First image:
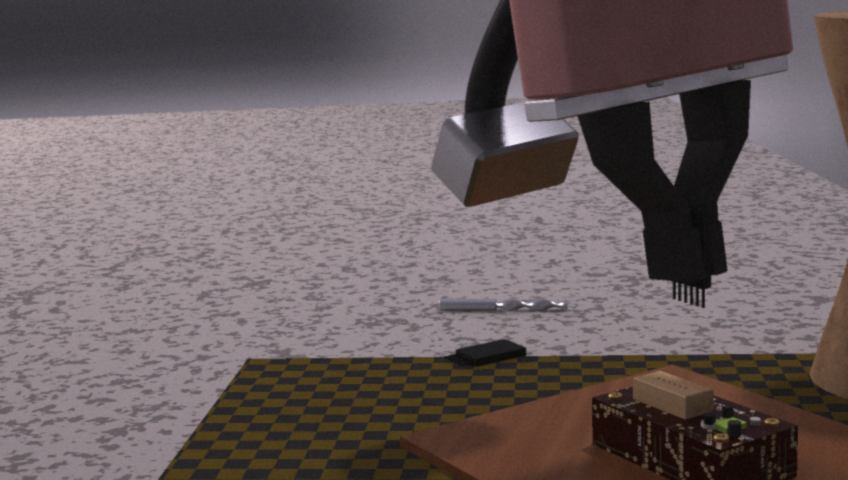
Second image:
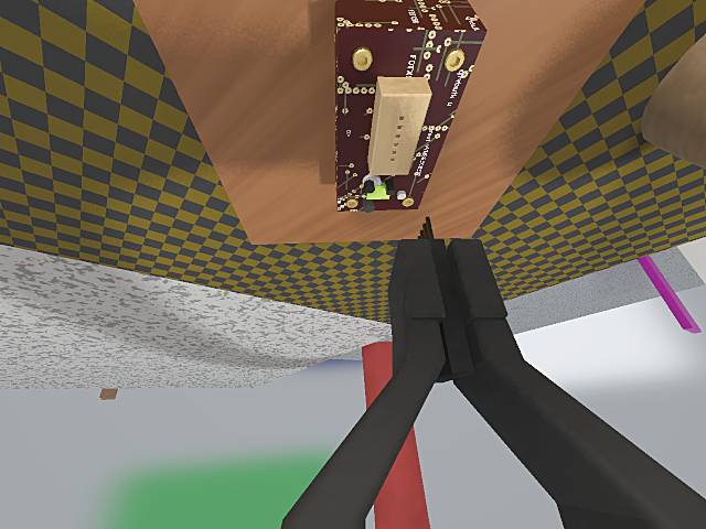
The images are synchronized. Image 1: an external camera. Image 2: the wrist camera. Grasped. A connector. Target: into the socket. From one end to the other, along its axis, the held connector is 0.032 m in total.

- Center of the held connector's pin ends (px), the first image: (688, 303)
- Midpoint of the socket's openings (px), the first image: (672, 383)
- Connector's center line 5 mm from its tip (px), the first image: (688, 288)
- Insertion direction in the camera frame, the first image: [0.04, 0.98, 0.21]
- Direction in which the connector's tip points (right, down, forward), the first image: [0.06, 0.97, 0.25]
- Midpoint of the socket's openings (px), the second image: (396, 141)
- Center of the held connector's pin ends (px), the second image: (420, 233)
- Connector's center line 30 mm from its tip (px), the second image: (445, 369)
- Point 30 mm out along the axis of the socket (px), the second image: (417, 232)
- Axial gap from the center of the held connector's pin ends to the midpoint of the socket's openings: 27.1 mm
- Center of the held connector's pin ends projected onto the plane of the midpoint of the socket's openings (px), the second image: (402, 155)
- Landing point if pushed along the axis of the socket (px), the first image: (688, 385)
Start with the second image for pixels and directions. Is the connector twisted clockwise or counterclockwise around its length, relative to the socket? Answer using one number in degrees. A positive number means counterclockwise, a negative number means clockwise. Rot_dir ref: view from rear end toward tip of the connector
2
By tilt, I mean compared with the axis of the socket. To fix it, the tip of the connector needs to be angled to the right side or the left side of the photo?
It needs to be angled to the left side.
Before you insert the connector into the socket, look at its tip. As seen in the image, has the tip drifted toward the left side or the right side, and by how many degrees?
The right side, 2 degrees
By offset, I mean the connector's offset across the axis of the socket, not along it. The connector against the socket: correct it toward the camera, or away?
toward the camera
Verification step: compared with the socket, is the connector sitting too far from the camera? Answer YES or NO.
YES
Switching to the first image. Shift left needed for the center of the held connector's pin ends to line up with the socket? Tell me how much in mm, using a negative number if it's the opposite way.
5.0
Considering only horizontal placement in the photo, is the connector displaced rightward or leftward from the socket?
It's displaced rightward.
